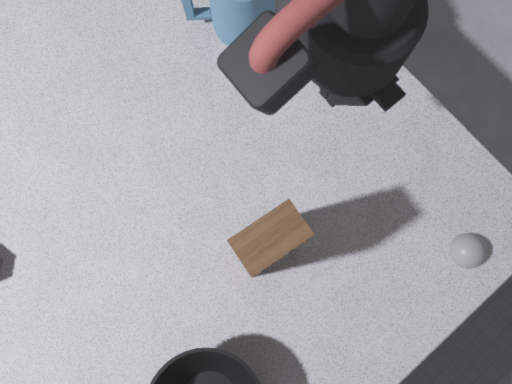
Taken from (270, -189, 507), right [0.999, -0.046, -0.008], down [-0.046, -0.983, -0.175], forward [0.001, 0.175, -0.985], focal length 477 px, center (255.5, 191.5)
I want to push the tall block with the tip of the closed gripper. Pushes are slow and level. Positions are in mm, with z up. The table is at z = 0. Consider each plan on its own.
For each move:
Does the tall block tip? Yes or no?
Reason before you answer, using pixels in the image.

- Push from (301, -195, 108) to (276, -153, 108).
Center of mass: (268, 243)
Path: (298, 282) to (265, 232)
The push is 108 mm up, and the edge of the base is 17 mm past the center of mass.
Tipping takes table friction over about 0.2, and most tables have more.
Answer: Yes

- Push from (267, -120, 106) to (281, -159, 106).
Center of mass: (268, 243)
Path: (252, 193) to (271, 239)
The push is 106 mm up, and the edge of the base is 18 mm past the center of mass.
Tipping takes table friction over about 0.2, and most tables have more.
Answer: Yes
